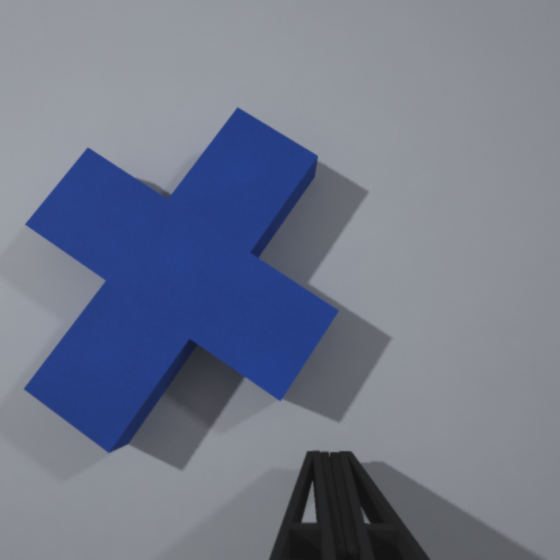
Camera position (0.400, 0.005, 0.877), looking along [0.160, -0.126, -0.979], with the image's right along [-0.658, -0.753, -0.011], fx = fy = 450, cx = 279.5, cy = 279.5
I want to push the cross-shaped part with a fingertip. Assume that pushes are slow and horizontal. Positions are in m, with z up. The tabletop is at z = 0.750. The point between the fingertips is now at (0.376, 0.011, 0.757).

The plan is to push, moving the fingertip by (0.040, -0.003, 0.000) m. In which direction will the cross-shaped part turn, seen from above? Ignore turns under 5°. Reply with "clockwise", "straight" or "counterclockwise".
straight
